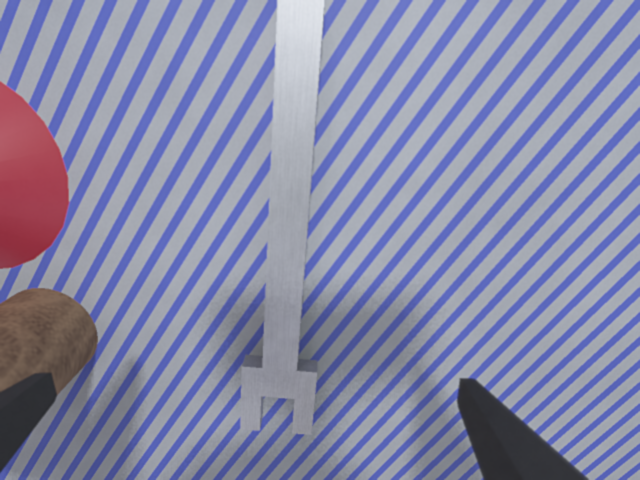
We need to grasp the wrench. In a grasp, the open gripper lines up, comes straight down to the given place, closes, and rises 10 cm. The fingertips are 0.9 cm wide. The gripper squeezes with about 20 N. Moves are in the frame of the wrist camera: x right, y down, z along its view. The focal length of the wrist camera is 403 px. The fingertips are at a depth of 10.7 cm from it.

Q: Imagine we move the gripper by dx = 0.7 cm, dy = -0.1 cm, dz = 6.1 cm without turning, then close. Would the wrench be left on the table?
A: No

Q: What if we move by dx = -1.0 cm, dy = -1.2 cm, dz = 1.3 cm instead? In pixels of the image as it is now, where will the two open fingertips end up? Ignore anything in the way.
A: [49, 327] and [408, 330]

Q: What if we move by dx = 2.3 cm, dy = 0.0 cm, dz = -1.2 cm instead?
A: [118, 400] and [574, 406]
